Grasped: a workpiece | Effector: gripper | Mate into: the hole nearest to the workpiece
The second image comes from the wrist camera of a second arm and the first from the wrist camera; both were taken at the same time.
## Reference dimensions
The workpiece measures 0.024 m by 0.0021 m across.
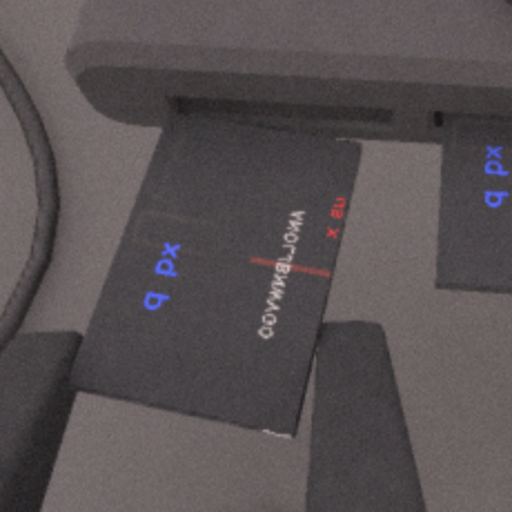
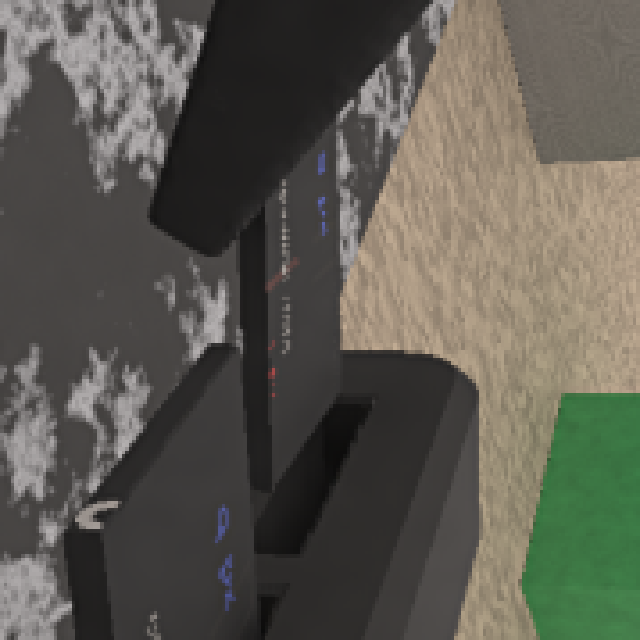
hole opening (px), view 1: [282, 114]
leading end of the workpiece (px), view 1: [265, 129]
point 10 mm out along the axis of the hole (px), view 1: [270, 192]
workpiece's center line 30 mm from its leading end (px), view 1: [185, 391]
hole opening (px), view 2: [309, 465]
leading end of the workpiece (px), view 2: [298, 436]
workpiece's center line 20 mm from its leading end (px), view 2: [292, 201]
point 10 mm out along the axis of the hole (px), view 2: [303, 354]
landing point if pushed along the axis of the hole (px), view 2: [299, 453]
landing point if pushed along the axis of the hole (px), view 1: [267, 118]
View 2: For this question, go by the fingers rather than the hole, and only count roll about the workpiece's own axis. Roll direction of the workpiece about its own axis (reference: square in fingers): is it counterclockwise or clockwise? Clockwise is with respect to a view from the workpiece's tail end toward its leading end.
counterclockwise
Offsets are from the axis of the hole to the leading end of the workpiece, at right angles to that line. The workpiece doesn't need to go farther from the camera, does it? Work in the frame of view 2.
No, it doesn't.
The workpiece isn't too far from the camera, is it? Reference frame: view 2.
Yes, it is.
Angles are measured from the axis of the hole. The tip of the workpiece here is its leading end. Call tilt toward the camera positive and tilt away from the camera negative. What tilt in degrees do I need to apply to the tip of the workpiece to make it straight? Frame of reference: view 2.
-6°
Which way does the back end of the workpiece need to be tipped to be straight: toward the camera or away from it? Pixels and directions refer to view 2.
The back end needs to be tipped toward the camera.
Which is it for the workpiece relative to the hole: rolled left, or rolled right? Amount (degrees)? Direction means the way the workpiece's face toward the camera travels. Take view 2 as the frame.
0°
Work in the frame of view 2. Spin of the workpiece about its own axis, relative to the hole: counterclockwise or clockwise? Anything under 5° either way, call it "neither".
neither
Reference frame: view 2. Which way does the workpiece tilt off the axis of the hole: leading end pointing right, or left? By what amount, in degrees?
left, 2°
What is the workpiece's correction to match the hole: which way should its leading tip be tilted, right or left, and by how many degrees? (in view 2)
Right, 2 degrees
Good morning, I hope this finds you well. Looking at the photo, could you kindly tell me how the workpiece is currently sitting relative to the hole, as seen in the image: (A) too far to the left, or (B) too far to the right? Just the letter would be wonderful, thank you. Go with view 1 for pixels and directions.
A
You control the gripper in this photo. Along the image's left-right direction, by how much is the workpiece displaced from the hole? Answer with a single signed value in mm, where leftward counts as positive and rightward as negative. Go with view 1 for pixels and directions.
+1.8 mm
